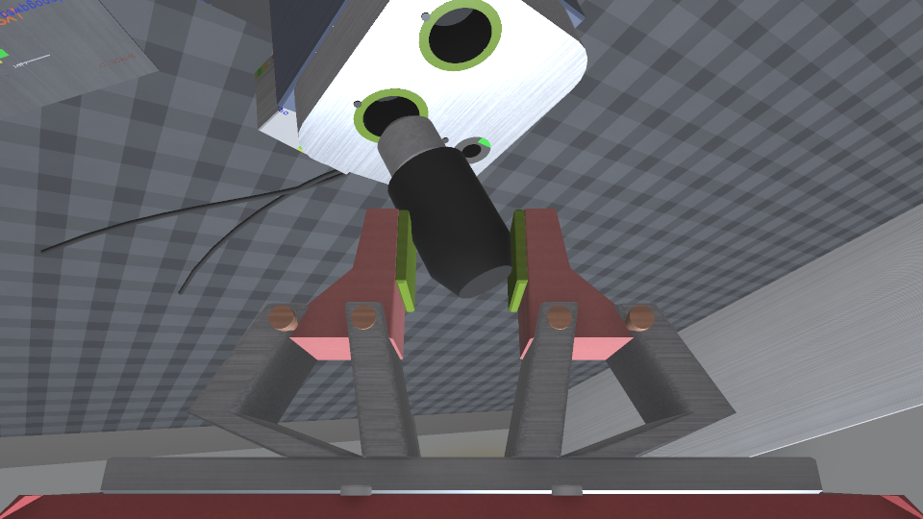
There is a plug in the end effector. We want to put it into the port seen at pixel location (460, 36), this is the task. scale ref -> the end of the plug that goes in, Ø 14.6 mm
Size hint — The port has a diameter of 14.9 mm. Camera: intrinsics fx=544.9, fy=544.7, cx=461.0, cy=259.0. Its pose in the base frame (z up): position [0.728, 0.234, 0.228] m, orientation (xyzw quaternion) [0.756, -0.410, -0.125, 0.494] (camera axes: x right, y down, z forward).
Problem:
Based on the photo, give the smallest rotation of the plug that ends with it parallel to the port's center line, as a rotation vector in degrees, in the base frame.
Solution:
[-15, -5, 0]

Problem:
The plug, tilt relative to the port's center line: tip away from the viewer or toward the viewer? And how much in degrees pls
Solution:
8° toward

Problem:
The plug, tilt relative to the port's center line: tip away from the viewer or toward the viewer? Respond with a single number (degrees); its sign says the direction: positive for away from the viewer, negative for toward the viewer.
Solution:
-8

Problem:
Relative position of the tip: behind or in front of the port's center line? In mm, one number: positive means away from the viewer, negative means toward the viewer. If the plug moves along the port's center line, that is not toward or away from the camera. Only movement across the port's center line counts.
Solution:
+12

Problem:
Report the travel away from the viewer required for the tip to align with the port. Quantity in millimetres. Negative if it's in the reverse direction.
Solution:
-12

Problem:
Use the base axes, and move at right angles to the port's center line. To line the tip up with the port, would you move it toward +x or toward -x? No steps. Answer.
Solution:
+x
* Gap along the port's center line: 12 mm

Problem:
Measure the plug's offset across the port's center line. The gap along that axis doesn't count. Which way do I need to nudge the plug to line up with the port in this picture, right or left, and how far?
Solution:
Right, 19 mm

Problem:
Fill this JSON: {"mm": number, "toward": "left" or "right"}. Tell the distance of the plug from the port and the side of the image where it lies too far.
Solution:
{"mm": 19, "toward": "left"}
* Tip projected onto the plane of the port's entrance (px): [394, 97]
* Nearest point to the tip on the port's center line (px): [471, 71]

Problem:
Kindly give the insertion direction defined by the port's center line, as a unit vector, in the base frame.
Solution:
[0.00, 0.00, -1.00]

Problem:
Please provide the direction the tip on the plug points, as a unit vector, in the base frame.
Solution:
[-0.08, 0.25, -0.96]

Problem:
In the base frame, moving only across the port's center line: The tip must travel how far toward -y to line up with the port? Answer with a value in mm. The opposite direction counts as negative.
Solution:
+3
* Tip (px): [402, 131]
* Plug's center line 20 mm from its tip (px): [438, 196]
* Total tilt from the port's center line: 15°
